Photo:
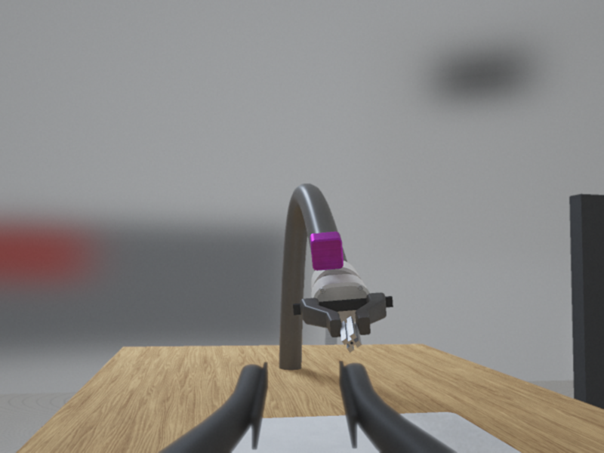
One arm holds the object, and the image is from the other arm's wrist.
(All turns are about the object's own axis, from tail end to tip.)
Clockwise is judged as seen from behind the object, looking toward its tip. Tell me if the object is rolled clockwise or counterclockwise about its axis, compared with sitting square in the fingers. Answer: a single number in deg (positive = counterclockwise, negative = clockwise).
-30
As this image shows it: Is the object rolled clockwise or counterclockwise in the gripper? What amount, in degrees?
counterclockwise, 30 degrees
